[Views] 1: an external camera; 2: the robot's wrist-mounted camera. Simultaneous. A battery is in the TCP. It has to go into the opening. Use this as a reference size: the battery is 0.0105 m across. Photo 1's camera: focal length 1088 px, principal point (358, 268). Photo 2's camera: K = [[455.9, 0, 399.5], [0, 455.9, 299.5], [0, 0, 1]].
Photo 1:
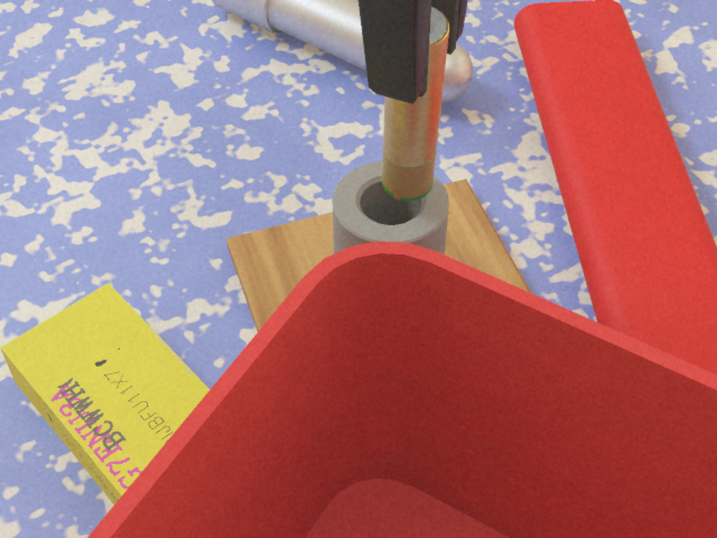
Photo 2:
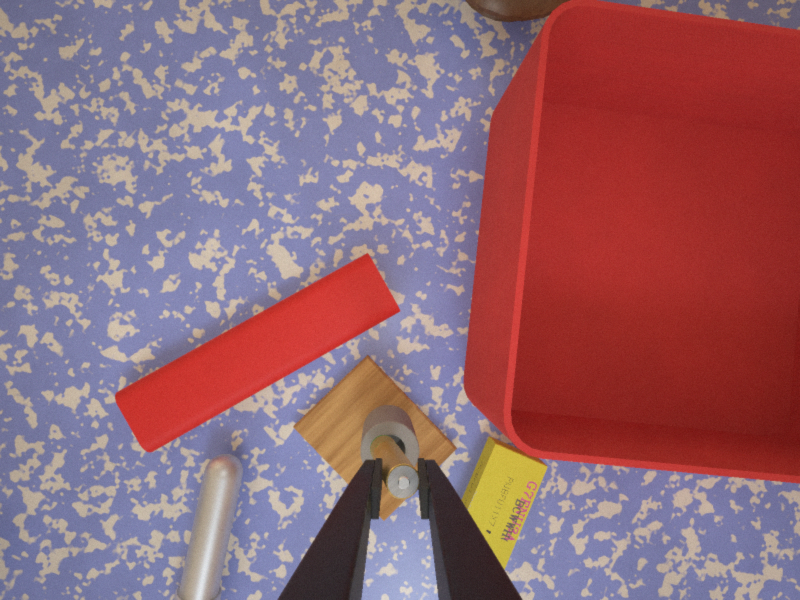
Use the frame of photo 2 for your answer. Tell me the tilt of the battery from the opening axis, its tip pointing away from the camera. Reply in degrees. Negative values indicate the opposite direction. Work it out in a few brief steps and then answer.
If it were straight, the battery would be seen about 17° from end-on
It's seen about 15° from end-on
Its tail end leans 17 - 15 = 2° closer to the camera, so its tip points farther from the camera
=> 2

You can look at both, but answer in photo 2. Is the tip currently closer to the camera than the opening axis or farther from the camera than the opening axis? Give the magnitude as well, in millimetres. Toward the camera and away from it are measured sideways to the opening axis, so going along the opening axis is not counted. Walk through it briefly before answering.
Photo 2: tip at (382, 448), opening at (389, 451)
Photo 1: tip at (407, 181), opening at (390, 199)
Let g be the gap along the axis, d the offset away from photo 2's camera, and s the offset to the right in photo 2
s ≈ -2.7 mm
In photo 2 it looks -1.4 mm out along the axis: 0.29 g + 0.96 d + 0.02 s = -1.4
In photo 1 it looks 3.8 mm out along the axis: 0.7 g + 0.23 d - 0.68 s = 3.8
Solving: g = 3.6 mm, d = -2.5 mm
=> 2.5 mm closer

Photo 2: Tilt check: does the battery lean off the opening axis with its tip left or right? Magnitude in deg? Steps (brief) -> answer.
Tip at (382, 448)
30 mm back along its center line: (395, 469)
If it were straight, that would be at (384, 475)
The difference has a component of 11.8 px right
At about 3.03 px/mm, that's 11.8 / 3.03 = 3.9 mm
Its tail end leans asin(3.9 / 30) = 7° that way, so its tip points left
=> 7° left
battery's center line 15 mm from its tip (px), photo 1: (410, 134)
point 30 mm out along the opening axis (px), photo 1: (394, 85)
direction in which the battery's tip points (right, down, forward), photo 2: [-0.18, 0.09, 0.98]
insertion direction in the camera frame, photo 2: [-0.05, 0.03, 1.00]
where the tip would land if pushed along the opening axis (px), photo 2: (382, 445)
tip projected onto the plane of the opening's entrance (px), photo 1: (406, 193)
